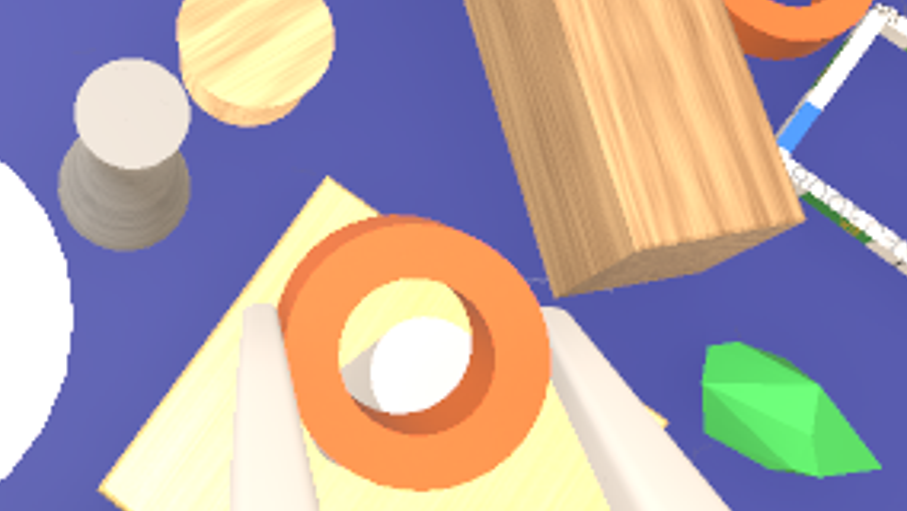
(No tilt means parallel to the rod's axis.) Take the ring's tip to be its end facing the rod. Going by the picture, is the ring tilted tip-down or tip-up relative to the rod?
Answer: tip-up
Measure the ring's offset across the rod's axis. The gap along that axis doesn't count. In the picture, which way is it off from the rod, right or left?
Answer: left
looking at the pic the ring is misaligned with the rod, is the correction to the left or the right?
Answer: to the right
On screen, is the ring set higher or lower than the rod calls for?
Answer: higher
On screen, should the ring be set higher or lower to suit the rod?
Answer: lower
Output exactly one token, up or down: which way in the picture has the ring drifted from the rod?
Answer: up
